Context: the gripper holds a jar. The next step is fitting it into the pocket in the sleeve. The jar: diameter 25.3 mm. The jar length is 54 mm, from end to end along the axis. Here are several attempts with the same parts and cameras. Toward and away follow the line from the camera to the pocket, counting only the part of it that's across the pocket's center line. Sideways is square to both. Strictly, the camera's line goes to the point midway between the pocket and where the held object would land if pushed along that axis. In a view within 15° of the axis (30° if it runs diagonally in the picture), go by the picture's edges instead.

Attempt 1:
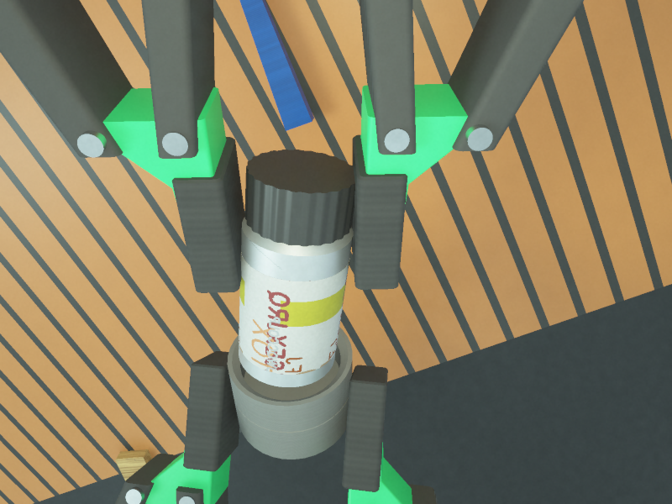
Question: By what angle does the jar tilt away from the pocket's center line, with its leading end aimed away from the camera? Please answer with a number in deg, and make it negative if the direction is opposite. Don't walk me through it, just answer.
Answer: -5
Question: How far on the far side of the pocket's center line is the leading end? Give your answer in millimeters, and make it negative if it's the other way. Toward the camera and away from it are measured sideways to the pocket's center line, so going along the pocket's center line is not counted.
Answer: -2.9
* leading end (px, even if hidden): (286, 357)
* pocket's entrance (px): (290, 354)
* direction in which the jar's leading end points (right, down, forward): [-0.11, 0.85, 0.51]
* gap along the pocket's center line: 1.9 mm

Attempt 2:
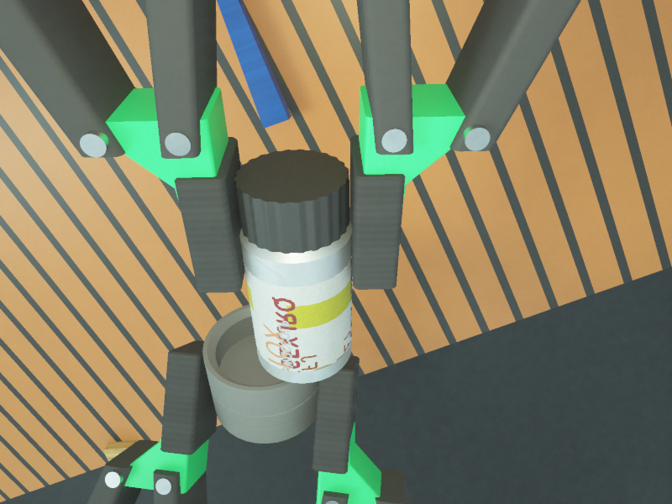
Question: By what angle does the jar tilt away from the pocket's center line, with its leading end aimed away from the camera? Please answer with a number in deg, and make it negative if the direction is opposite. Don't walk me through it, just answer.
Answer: -1
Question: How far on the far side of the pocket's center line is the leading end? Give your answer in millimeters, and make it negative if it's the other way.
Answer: -8.1
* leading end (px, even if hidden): (305, 351)
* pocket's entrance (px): (263, 342)
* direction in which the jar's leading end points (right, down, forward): [0.02, 0.81, 0.59]
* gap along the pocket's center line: 3.1 mm

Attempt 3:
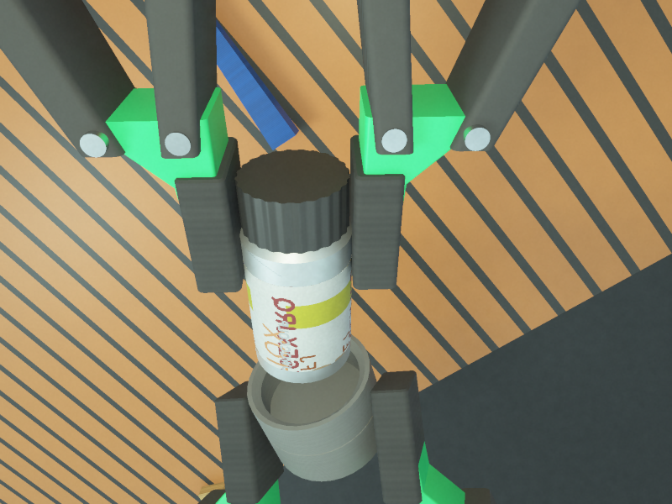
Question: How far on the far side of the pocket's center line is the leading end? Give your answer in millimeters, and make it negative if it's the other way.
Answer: 4.9
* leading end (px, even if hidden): (303, 351)
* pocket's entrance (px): (307, 374)
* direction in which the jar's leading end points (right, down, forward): [0.01, 0.81, 0.59]
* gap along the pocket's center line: 3.6 mm

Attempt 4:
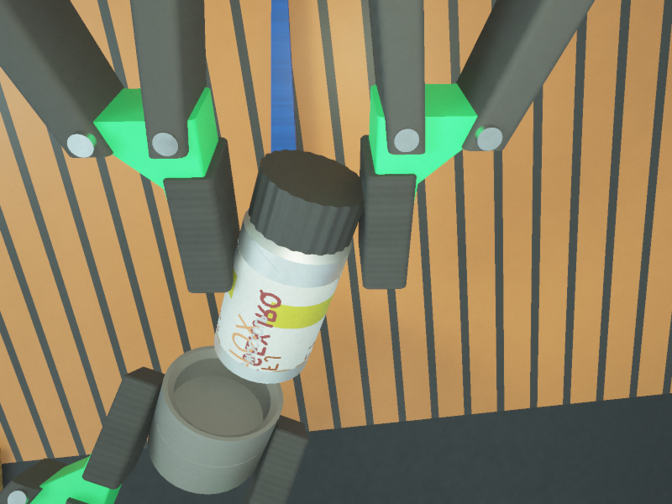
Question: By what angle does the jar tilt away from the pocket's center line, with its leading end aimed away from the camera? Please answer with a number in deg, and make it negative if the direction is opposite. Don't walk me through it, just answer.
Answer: 3
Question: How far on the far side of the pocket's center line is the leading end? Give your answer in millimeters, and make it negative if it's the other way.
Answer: 0.8
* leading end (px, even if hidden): (260, 351)
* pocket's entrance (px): (225, 389)
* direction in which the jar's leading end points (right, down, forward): [-0.30, 0.79, 0.53]
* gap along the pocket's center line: 16.9 mm

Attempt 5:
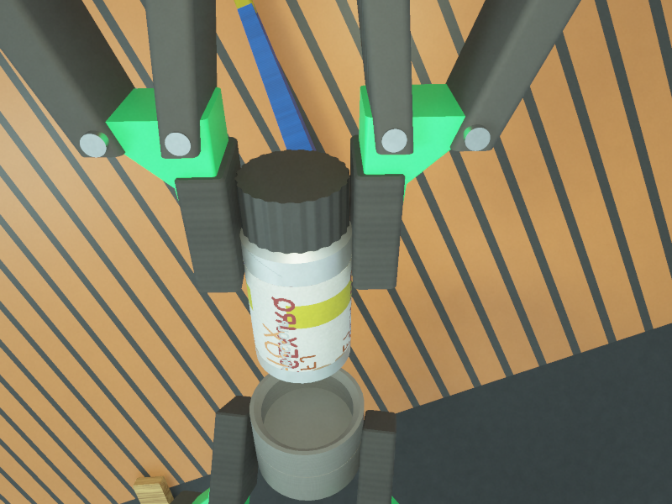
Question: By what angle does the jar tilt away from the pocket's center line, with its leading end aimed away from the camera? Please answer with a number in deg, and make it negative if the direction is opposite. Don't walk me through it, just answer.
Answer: 0
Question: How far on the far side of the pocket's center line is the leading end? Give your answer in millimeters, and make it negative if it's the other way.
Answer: 0.0
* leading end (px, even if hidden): (303, 351)
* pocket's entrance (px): (307, 403)
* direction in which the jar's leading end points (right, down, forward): [0.01, 0.81, 0.59]
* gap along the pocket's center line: 22.4 mm

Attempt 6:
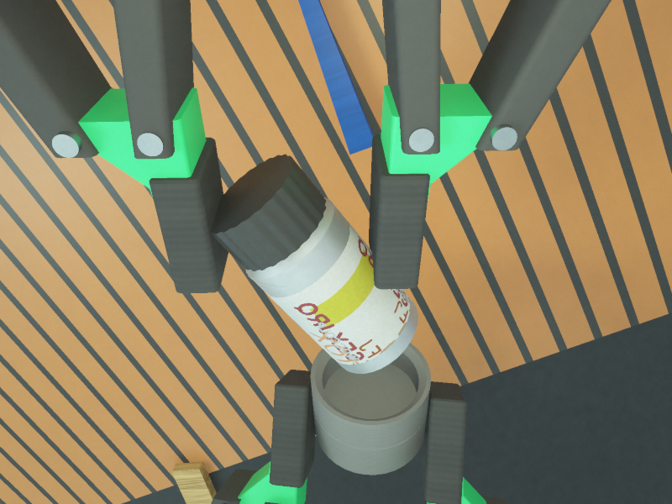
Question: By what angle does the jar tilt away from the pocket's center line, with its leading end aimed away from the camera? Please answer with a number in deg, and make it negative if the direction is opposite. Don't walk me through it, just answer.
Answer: 3
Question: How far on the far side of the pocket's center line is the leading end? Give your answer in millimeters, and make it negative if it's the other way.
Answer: 0.0
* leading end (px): (379, 336)
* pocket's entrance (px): (370, 373)
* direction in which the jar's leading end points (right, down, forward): [0.57, 0.66, 0.50]
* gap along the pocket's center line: 15.0 mm

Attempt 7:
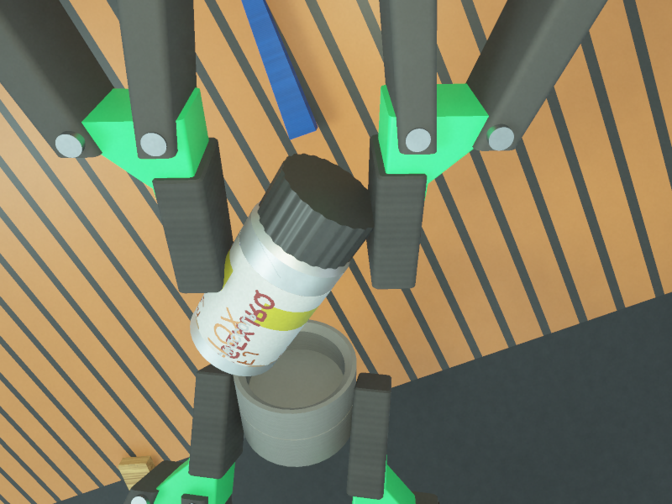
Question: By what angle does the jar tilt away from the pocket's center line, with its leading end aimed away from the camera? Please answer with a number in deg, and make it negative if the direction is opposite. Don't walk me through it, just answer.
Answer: 8
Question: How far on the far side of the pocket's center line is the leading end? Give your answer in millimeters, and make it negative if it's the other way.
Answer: 4.1
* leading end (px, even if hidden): (233, 339)
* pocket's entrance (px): (295, 361)
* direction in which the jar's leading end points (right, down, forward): [-0.50, 0.69, 0.53]
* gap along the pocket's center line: 7.8 mm

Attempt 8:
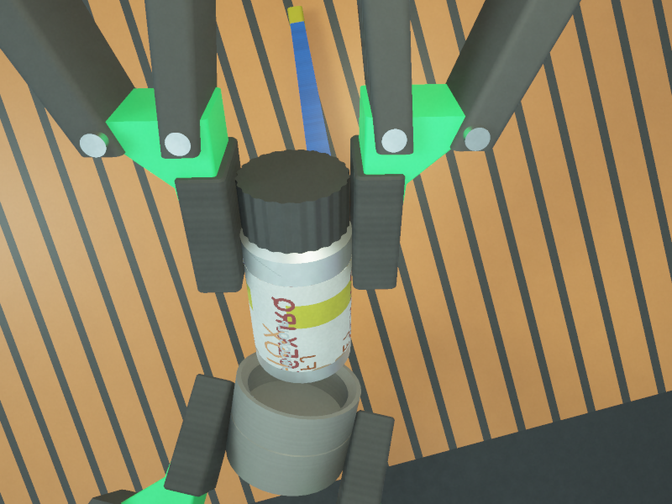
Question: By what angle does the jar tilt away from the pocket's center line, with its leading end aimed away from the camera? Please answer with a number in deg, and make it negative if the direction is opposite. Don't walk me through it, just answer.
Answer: 18
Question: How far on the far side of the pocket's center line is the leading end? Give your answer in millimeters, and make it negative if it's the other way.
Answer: 2.5
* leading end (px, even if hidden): (303, 351)
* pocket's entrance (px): (299, 379)
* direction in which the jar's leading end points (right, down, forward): [0.01, 0.81, 0.59]
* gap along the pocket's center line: 7.3 mm
